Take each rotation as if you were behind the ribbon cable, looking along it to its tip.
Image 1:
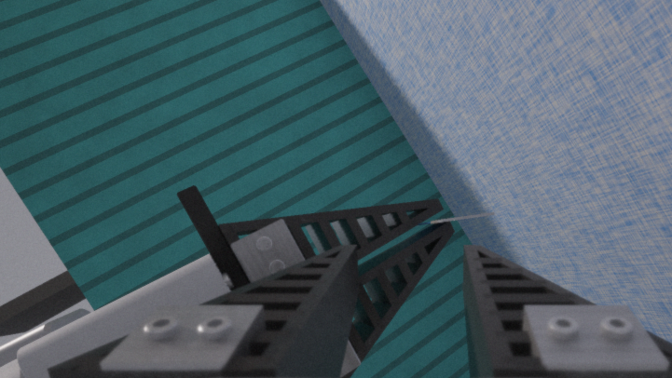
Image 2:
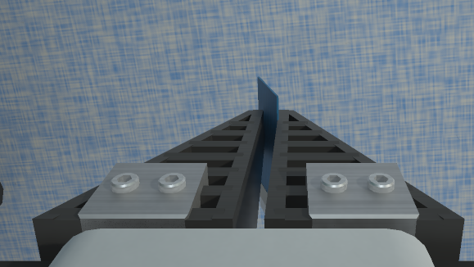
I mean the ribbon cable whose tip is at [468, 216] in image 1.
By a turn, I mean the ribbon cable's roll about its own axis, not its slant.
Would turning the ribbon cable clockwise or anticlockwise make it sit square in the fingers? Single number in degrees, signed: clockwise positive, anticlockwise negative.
20
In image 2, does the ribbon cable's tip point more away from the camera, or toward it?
Away
